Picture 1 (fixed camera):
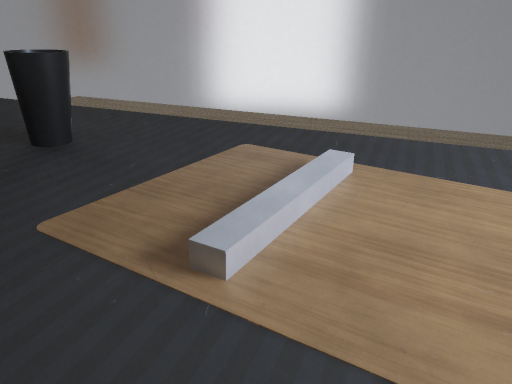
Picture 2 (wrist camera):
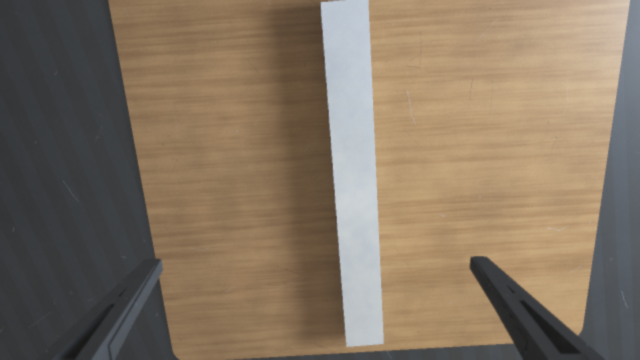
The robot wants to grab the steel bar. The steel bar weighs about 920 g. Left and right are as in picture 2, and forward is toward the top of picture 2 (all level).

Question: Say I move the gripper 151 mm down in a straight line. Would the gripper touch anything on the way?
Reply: No.
